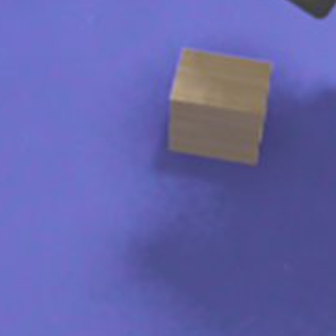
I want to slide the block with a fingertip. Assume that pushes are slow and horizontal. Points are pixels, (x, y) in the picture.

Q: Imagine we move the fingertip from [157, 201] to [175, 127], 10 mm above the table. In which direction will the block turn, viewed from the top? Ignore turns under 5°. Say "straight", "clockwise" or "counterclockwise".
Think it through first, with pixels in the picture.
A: In the picture, it goes mostly up.
The center of mass is at [219, 106]. Projected to the push's height, it's at [218, 120].
The push's line passes left of the center of mass.
Pushing up, left of the center of mass, turns it clockwise.
Answer: clockwise
